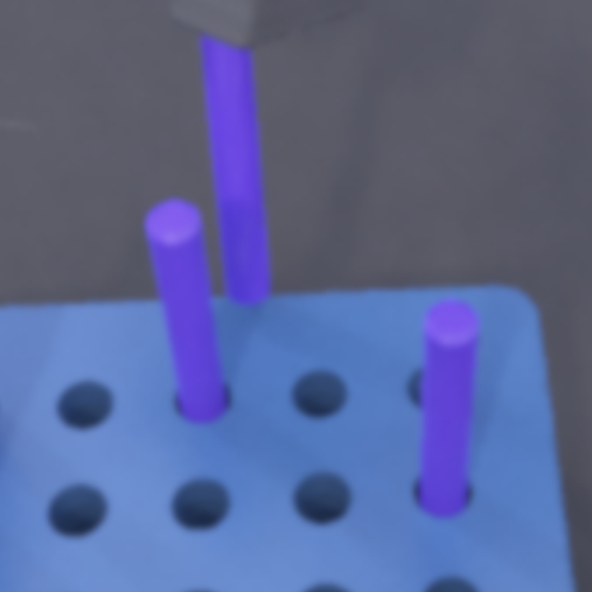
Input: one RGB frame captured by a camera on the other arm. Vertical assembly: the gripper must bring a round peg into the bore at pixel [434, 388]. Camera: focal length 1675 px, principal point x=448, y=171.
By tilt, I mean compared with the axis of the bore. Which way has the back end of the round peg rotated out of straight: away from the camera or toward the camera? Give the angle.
Away from the camera, 19°
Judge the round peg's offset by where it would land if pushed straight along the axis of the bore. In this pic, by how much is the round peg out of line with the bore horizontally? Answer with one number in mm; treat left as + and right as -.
+17.7 mm
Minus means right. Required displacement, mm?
-17.7 mm
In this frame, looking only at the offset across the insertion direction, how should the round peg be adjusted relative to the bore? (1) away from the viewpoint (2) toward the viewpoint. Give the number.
2
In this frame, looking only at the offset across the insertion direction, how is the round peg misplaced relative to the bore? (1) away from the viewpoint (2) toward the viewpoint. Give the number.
1
